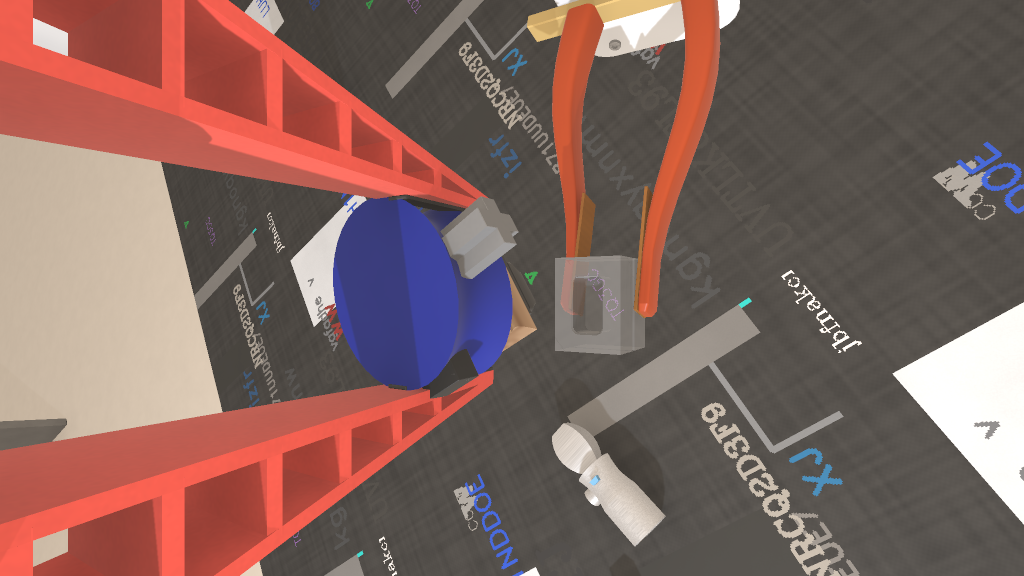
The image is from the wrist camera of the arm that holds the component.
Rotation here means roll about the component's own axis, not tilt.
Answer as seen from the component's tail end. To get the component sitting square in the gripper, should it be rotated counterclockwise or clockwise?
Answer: Clockwise

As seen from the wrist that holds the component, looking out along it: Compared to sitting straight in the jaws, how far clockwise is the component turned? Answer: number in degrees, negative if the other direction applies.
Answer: -31

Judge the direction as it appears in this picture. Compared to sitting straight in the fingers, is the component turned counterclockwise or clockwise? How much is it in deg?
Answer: Counterclockwise, 31°

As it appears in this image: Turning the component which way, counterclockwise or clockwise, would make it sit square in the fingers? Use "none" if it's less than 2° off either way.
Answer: Clockwise
